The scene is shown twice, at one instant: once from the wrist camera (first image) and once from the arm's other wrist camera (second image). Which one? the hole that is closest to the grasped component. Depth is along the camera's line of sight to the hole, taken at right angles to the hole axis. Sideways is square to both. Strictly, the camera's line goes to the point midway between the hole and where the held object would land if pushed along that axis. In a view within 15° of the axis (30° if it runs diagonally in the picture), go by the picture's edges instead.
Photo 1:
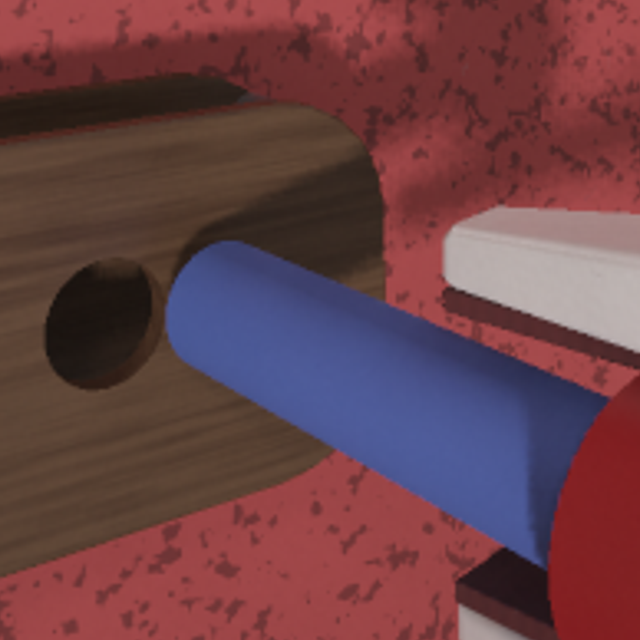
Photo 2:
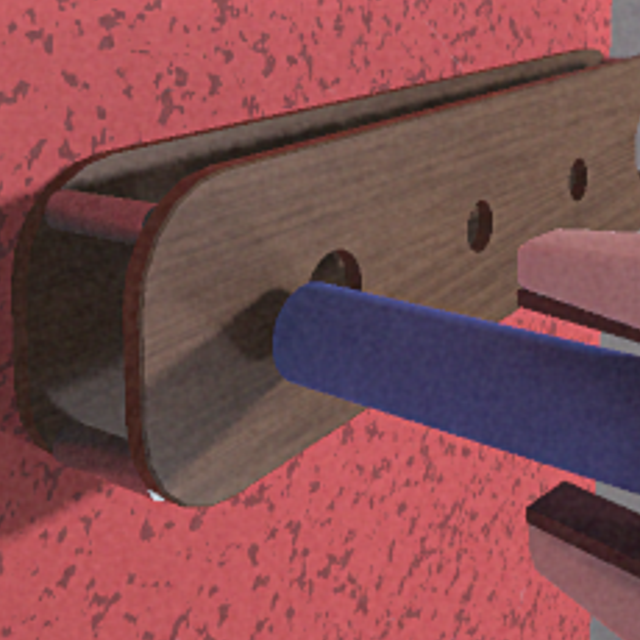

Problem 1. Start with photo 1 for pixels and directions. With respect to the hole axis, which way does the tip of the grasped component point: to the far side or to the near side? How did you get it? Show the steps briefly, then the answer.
If it were straight, the grasped component would be seen about 34° from end-on
It's seen about 39° from end-on
Its tail end leans 39 - 34 = 5° to the far side, so its tip points to the near side
Answer: near side
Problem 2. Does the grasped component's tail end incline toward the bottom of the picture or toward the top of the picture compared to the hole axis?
up
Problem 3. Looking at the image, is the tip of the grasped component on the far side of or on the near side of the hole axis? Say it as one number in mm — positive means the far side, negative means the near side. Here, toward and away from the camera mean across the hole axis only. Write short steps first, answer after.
Photo 1: tip at [220, 304], hole at [106, 323]
Photo 2: tip at [308, 332], hole at [334, 296]
Let g be the gap along the axis, d the offset away from photo 1's camera, and s the offset downward in photo 1
s ≈ -7.2 mm
In photo 1 it looks 8.2 mm out along the axis: 0.51 g + 0.86 d + 0.04 s = 8.2
In photo 2 it looks -2.2 mm out along the axis: 0.8 g - 0.58 d + 0.16 s = -2.2
Solving: g = 4.1 mm, d = 7.4 mm
Answer: 7.4
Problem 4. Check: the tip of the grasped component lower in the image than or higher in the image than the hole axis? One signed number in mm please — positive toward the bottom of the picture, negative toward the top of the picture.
-7.2
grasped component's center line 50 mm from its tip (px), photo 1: [617, 501]
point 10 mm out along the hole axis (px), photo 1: [151, 356]
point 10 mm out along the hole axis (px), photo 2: [392, 308]
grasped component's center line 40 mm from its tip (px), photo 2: [581, 407]
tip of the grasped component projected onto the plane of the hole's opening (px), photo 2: [284, 326]
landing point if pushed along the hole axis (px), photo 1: [200, 292]
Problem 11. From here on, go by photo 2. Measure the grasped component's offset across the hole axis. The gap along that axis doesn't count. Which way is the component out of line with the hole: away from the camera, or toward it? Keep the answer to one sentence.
It is out of line toward the camera.
